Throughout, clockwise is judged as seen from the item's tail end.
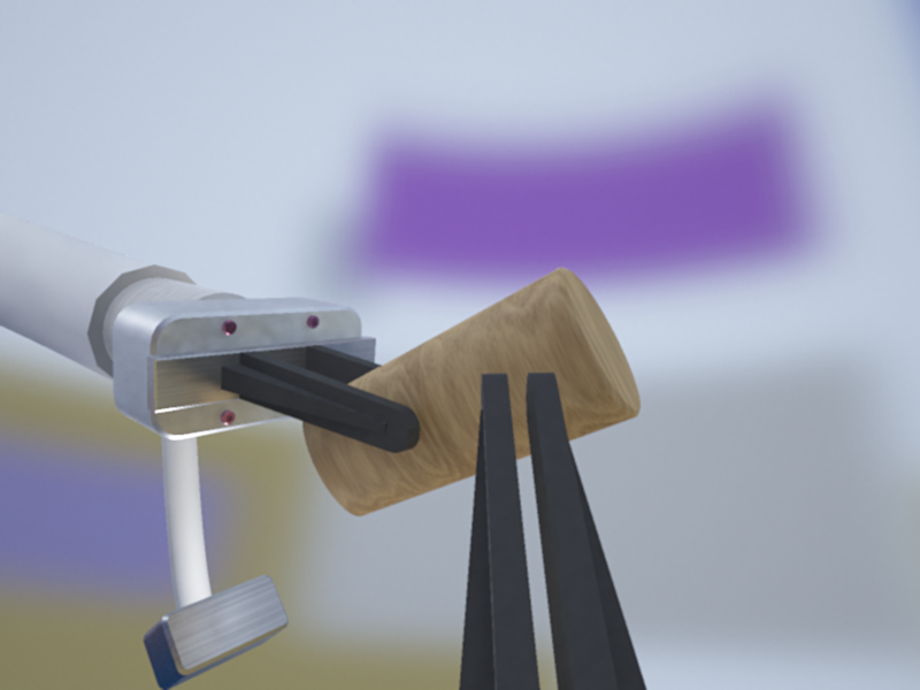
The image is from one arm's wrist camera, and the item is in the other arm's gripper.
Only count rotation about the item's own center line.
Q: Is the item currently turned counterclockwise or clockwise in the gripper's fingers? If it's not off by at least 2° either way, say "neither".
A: Clockwise
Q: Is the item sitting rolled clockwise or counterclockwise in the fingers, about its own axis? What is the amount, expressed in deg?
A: 13° clockwise
